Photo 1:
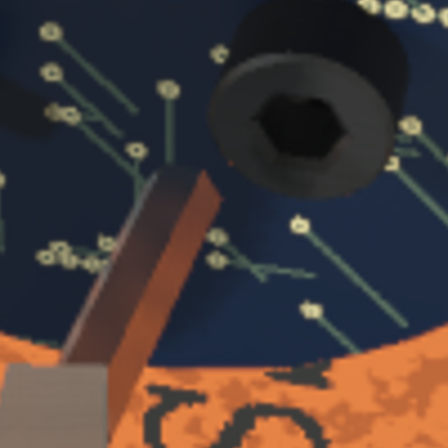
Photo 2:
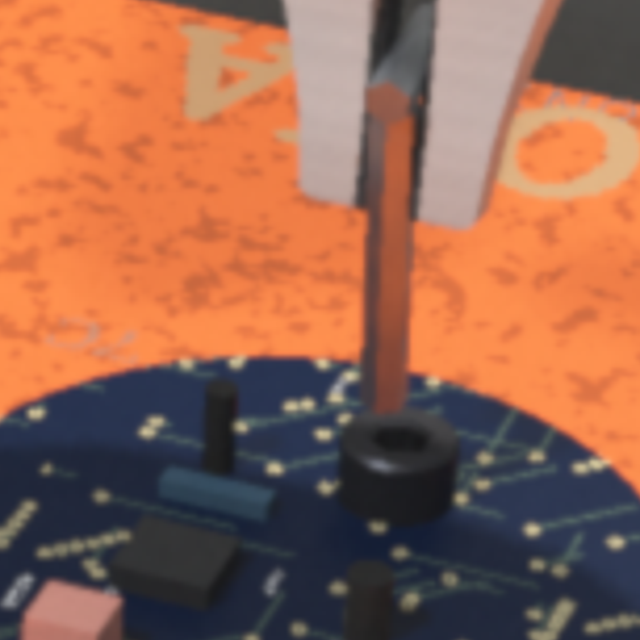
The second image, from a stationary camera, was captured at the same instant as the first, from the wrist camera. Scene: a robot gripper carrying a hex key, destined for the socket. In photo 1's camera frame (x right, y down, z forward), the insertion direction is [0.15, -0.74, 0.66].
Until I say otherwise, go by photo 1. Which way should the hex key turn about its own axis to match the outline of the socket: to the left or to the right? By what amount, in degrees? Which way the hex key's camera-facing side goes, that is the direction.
0°

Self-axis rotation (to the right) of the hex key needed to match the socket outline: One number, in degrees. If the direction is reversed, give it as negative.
0

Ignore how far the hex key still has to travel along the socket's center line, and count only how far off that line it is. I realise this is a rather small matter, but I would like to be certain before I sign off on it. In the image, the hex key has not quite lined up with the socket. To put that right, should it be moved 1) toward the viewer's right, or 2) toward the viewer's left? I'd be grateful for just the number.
1

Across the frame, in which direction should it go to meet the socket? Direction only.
right

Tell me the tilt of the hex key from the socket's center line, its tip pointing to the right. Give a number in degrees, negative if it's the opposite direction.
+5

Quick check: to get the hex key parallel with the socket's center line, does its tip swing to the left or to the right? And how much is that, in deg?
left, 5°

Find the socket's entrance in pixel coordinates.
(299,132)

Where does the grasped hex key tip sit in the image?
(185,188)

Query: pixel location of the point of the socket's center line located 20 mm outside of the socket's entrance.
(226,387)

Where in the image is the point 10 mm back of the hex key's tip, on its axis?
(125,313)

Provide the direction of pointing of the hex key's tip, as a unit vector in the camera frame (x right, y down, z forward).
[0.24, -0.73, 0.65]

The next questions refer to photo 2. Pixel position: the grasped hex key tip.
(382,402)

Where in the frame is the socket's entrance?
(400,435)

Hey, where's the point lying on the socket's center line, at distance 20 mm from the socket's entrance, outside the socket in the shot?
(414,240)

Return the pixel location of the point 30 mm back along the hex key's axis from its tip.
(394,116)

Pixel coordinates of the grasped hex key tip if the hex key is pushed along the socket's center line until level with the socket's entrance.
(378,463)

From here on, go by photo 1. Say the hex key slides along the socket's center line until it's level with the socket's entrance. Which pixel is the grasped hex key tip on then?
(210,116)

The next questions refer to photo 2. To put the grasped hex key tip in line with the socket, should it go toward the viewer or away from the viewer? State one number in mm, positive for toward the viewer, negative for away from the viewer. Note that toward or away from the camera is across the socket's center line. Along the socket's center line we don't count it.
-4.9

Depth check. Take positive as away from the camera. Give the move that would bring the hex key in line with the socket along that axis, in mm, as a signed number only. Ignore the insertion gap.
+4.9
